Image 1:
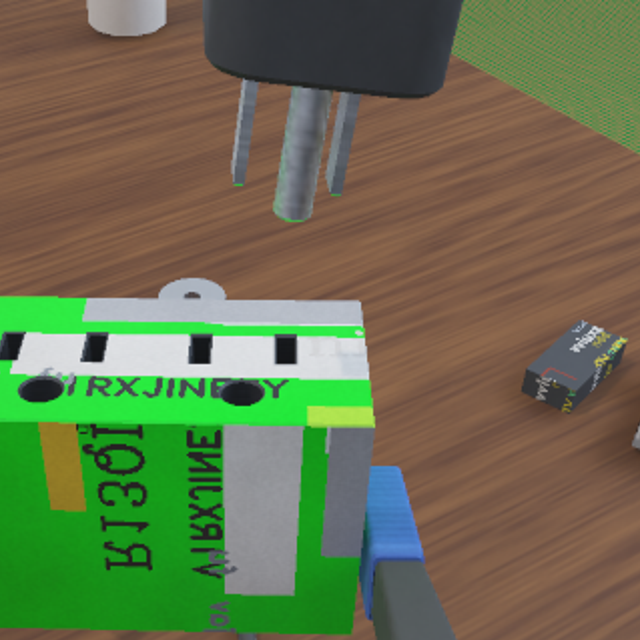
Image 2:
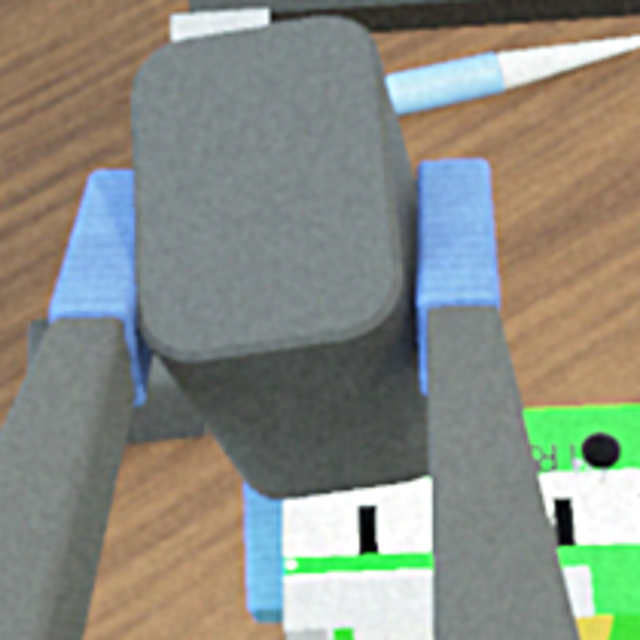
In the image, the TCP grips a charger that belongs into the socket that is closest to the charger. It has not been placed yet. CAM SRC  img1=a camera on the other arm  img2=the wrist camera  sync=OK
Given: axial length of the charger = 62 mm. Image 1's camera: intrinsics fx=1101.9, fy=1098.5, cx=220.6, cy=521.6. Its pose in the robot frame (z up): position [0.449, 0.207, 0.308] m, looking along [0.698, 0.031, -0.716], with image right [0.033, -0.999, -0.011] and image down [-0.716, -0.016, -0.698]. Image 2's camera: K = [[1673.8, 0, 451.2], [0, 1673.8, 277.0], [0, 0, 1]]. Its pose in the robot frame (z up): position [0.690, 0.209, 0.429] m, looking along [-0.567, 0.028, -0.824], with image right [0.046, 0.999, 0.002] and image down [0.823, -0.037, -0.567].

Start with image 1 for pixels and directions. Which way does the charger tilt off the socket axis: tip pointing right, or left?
Left
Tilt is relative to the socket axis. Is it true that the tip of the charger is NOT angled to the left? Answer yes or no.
no
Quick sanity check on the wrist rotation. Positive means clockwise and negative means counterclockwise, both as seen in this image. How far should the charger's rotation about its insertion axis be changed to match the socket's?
3°
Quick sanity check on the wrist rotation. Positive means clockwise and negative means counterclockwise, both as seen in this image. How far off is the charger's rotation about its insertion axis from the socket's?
-3°
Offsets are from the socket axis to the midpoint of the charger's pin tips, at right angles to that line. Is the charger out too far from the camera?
No
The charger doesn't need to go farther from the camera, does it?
Yes, it does.
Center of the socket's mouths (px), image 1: [242, 368]
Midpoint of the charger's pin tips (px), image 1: [288, 198]
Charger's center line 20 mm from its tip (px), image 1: [314, 33]
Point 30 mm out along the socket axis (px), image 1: [244, 171]
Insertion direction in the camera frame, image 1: [0.01, 0.74, 0.67]
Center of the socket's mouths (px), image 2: [410, 495]
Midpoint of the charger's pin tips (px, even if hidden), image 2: [363, 407]
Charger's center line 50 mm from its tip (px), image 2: [285, 234]
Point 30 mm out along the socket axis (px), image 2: [405, 401]
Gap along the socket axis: 27.0 mm
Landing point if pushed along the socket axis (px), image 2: [371, 491]
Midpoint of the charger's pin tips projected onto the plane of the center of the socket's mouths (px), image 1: [281, 372]
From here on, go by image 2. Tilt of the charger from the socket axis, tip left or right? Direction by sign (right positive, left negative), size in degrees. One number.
7
